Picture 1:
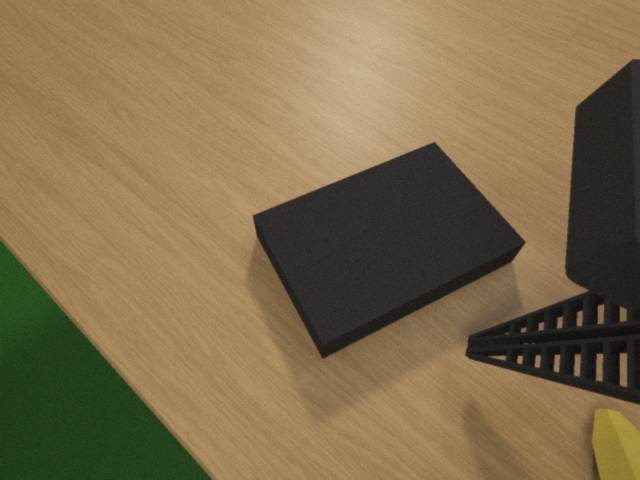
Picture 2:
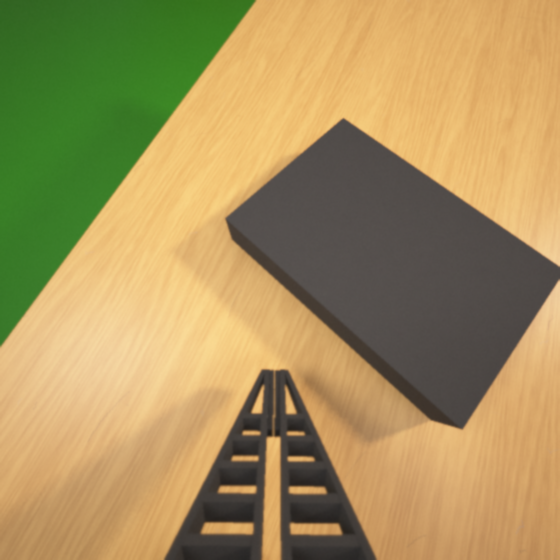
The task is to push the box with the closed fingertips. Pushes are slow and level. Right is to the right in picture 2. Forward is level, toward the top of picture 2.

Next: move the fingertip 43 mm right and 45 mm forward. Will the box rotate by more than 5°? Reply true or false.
false

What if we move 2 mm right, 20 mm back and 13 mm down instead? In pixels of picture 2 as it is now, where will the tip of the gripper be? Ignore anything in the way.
(278, 419)

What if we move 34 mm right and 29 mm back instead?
(360, 451)
